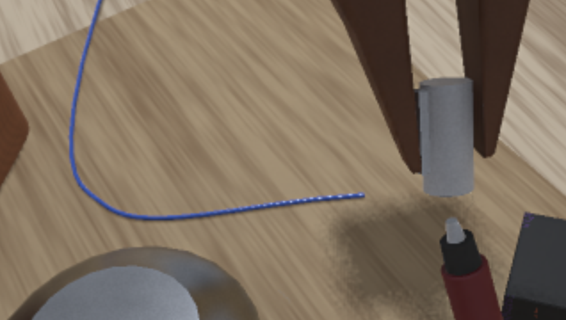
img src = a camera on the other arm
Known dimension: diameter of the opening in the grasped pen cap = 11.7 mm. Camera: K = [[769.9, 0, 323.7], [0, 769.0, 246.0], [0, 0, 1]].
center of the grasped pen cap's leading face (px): (448, 189)
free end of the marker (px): (451, 220)
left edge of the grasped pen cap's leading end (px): (423, 191)
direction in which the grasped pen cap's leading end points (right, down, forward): [0.08, 0.93, 0.35]
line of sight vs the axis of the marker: 60.2 degrees
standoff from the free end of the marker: 8.4 mm
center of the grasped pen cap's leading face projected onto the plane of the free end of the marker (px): (455, 216)
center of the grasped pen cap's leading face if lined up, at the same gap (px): (443, 194)
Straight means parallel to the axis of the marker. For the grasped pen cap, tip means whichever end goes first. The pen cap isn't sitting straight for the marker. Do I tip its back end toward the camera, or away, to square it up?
Toward
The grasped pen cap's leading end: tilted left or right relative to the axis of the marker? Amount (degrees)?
left, 13.2 degrees
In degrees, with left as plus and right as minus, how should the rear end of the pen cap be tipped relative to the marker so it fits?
+13.2°
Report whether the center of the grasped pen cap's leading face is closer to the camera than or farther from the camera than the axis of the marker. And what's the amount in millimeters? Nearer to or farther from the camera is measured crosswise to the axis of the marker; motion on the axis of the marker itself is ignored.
farther, 1.8 mm
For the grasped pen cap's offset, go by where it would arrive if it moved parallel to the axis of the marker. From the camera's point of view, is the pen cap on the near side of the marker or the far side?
The far side.
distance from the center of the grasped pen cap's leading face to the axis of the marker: 2.3 mm
